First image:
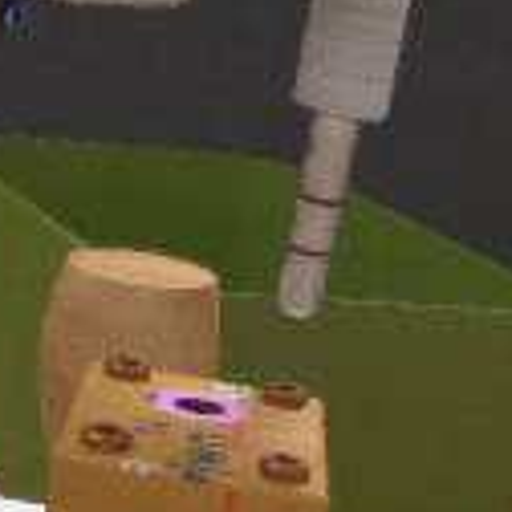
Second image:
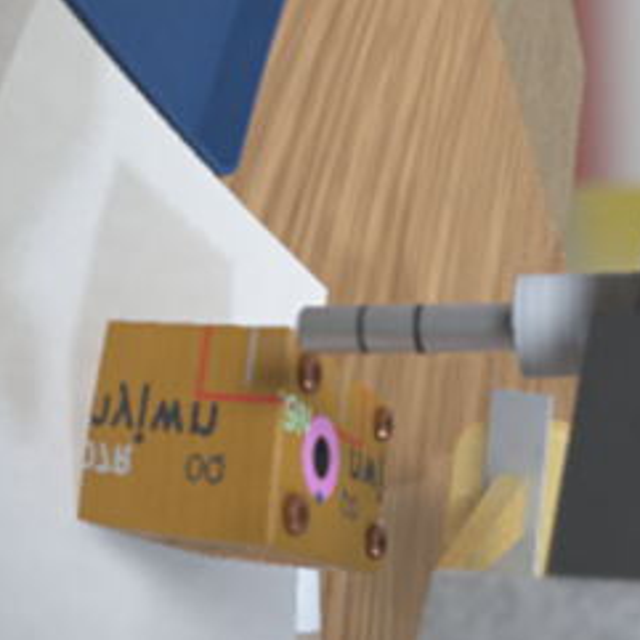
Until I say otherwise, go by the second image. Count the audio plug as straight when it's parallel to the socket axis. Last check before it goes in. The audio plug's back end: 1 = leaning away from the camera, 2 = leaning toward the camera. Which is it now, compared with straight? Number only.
1
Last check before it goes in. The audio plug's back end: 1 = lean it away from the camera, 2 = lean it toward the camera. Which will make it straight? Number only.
2
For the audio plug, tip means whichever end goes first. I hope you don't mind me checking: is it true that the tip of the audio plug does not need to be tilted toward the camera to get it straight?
Yes
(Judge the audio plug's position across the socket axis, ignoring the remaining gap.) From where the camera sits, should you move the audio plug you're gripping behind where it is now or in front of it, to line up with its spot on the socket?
Behind
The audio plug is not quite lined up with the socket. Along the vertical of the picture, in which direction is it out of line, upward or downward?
Upward
